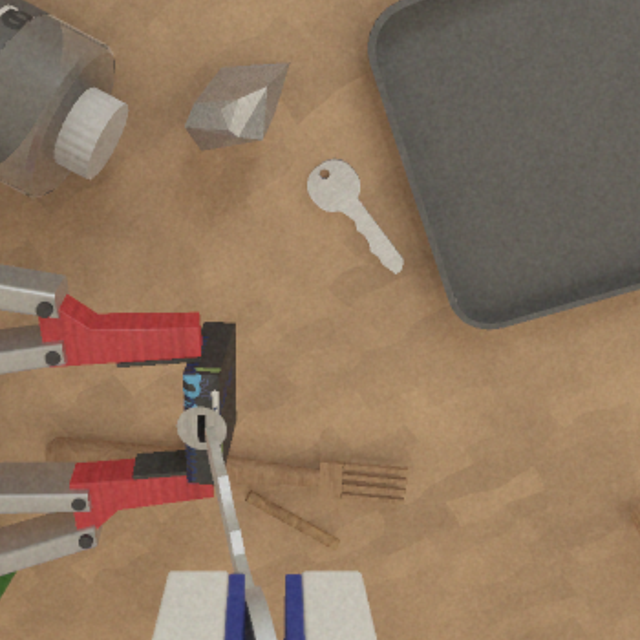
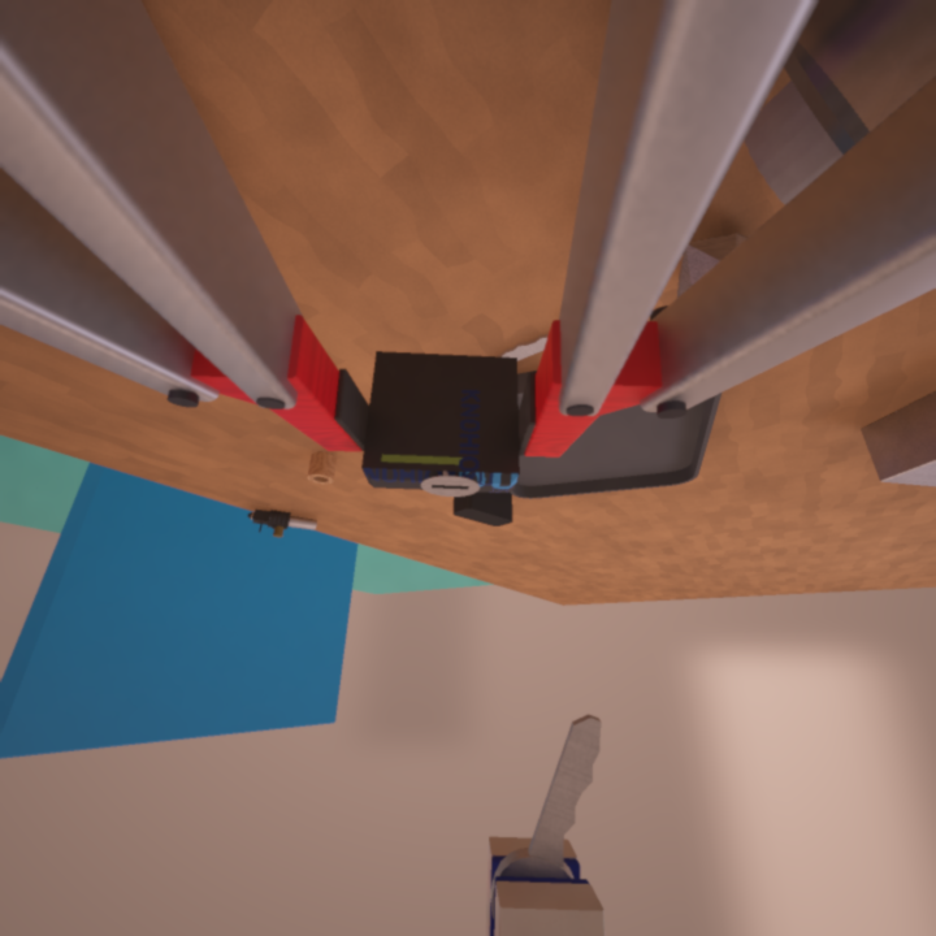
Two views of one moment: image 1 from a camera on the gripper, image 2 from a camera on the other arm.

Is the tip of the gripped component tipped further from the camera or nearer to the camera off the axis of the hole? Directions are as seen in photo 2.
nearer

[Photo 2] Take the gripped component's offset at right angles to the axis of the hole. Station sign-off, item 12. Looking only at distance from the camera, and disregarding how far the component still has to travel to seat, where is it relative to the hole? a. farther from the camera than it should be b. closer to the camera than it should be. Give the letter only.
a

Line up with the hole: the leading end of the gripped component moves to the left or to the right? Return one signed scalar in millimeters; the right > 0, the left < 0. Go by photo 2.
-34

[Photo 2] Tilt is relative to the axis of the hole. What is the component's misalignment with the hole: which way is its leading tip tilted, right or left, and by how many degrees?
Right, 21 degrees

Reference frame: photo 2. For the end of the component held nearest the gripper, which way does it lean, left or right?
left

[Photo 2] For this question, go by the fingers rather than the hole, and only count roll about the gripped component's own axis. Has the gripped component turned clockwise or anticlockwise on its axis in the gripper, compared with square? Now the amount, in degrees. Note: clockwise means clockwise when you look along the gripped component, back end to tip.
clockwise, 2°
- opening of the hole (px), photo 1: (201, 428)
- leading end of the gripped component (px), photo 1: (209, 430)
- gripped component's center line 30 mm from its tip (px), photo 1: (243, 575)
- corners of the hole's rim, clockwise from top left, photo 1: (197, 414), (205, 415), (206, 442), (198, 441)
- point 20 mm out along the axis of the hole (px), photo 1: (187, 472)
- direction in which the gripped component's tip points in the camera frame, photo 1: [-0.26, -0.61, 0.75]
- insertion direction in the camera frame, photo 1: [0.09, -0.35, 0.93]
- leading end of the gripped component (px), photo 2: (594, 718)
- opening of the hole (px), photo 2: (450, 486)
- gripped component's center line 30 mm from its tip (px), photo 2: (552, 841)
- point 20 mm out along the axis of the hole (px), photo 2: (446, 566)
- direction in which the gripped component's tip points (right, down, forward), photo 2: [0.34, -0.94, 0.04]
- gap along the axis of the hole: 52 mm
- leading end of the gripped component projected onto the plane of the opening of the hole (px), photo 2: (579, 506)
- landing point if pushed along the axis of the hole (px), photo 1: (243, 318)

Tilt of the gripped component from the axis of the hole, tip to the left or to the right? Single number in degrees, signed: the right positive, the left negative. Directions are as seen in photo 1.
-24

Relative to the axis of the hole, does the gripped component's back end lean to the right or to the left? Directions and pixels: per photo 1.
right
